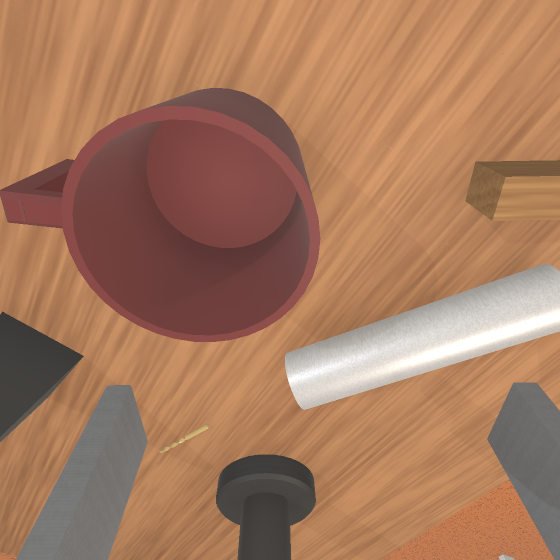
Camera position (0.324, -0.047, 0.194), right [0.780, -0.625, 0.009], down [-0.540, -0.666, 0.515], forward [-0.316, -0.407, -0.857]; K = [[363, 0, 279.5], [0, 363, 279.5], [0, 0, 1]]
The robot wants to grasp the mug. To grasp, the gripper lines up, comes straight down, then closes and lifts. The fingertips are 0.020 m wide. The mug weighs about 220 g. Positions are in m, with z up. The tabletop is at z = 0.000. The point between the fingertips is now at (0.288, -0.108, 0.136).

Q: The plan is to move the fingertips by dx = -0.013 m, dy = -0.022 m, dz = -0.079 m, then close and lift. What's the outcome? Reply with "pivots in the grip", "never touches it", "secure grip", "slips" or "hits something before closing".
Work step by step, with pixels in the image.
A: Open fingertips: (214, 305) and (397, 304)
Their height above the table: 0.057 m
Way in: a finger hits the mug at (194, 333).
Answer: hits something before closing
